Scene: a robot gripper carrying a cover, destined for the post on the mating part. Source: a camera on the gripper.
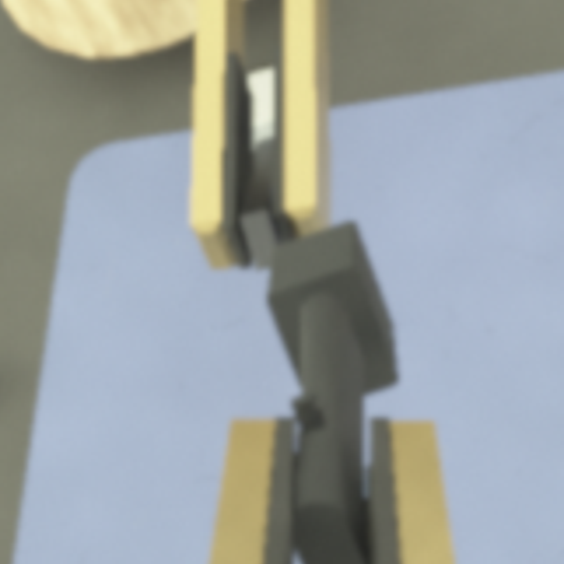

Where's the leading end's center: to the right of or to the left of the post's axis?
right
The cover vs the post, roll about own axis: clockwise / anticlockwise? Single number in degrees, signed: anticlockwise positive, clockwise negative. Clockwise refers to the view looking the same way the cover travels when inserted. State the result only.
5
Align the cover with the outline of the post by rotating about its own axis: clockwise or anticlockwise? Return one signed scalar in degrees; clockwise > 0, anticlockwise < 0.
5
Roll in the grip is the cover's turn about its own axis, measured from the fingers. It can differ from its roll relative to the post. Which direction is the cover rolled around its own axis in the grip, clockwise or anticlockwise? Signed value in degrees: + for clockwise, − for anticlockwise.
-20
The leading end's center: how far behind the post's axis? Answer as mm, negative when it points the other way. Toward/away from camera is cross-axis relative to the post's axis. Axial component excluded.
2.2
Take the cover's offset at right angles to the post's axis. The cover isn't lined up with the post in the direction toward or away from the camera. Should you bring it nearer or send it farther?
Nearer
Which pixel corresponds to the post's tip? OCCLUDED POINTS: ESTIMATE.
x=261, y=241
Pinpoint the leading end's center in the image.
x=333, y=288
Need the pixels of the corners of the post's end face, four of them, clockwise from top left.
x=240, y=216, x=266, y=210, x=282, y=265, x=256, y=271
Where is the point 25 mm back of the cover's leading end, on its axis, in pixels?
x=333, y=347
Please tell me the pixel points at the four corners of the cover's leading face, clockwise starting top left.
x=269, y=247, x=355, y=217, x=395, y=328, x=312, y=356
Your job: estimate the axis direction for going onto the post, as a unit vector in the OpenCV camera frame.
[0.00, -0.42, 0.91]
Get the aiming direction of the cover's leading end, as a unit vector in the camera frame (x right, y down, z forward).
[-0.01, -0.42, 0.91]
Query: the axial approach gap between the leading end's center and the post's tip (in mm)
12.8 mm
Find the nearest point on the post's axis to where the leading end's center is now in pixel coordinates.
x=257, y=265
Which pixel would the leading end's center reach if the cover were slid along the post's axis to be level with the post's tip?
x=333, y=262
